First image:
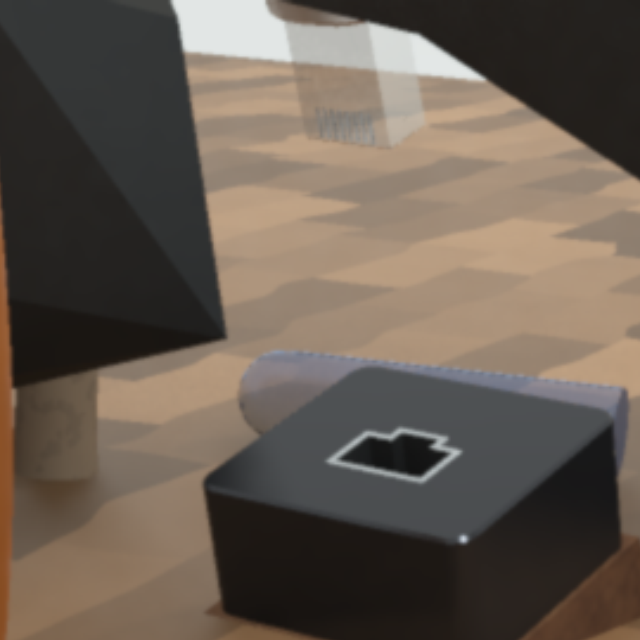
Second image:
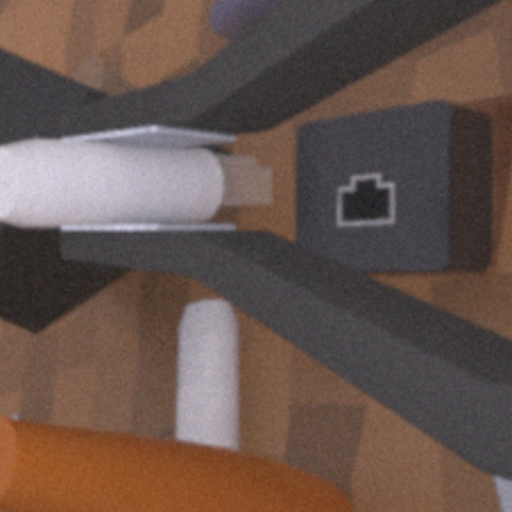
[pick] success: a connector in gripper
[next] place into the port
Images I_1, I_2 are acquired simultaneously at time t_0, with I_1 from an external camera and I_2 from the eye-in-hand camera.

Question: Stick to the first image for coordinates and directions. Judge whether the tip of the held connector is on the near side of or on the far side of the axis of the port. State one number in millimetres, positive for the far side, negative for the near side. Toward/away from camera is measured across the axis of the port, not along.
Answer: -0.2
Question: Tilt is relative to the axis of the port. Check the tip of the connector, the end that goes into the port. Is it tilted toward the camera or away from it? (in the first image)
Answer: Away from it
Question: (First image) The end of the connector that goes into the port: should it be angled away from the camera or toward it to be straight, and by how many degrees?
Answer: Toward the camera, 2°
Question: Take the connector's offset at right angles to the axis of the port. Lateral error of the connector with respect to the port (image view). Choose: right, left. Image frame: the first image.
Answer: Right
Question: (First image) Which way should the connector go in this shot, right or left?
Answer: It should go left.
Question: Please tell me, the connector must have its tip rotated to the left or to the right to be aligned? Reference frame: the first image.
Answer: To the left.
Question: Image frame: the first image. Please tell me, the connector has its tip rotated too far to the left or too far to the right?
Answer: Too far to the right.
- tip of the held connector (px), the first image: (366, 132)
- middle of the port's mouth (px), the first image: (394, 456)
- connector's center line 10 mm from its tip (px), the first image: (350, 47)
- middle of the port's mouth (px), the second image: (365, 205)
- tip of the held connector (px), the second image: (248, 187)
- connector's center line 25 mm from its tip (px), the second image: (147, 185)
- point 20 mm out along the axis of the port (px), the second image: (309, 198)
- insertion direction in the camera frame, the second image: [0.79, 0.03, 0.61]
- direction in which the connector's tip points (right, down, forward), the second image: [0.81, -0.05, 0.59]
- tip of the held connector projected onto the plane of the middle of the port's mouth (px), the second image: (369, 202)
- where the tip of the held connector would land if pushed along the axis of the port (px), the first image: (403, 456)
